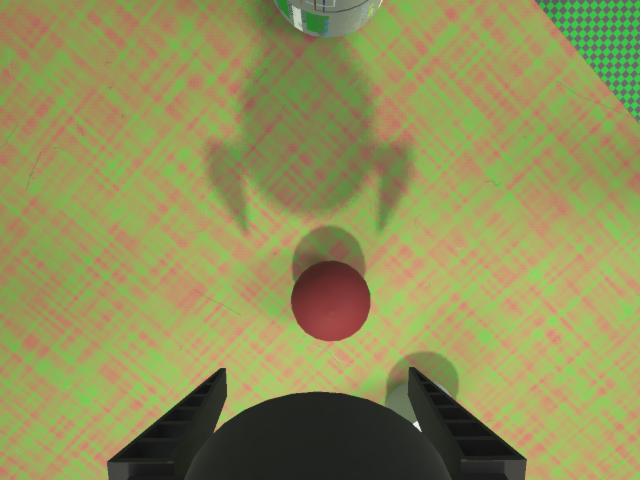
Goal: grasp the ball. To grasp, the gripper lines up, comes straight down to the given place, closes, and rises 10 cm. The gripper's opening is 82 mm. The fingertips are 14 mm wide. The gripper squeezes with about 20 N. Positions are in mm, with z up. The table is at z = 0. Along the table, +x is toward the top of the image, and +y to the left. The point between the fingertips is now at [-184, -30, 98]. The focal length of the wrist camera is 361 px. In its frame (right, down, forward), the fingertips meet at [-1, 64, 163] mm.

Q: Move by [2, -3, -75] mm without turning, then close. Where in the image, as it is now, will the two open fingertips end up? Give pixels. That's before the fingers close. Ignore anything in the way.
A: [259, 315] and [384, 315]

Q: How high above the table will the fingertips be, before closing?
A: 24 mm

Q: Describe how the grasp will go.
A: It's held firmly, and lifts cleanly.

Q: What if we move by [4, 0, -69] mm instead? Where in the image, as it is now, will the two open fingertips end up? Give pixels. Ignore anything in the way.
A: [253, 317] and [381, 316]

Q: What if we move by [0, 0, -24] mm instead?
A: [238, 356] and [396, 356]

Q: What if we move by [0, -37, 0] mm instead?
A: [309, 381] and [490, 380]
